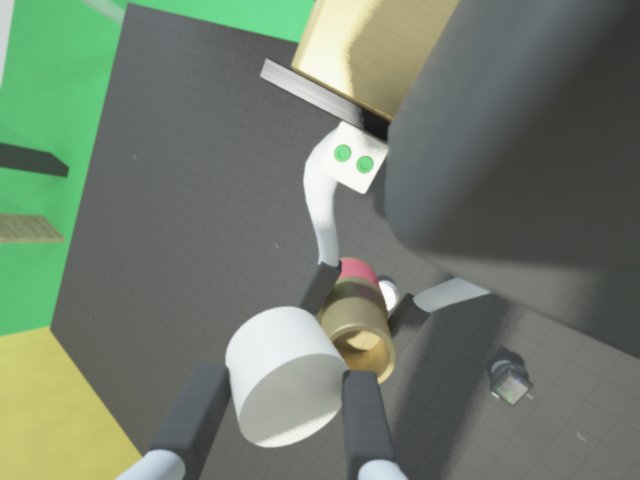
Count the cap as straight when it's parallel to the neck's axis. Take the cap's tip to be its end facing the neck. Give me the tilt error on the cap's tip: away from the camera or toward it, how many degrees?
Toward the camera, 8°
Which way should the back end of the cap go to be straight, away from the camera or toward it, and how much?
Toward the camera, 8 degrees.
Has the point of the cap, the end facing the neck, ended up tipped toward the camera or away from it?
Toward the camera
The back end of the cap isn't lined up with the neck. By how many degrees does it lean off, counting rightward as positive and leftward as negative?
+28°
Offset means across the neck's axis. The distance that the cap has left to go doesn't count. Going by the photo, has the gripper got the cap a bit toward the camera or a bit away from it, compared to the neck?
A bit toward the camera, 6.1 mm.
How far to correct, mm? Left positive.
-26.7 mm
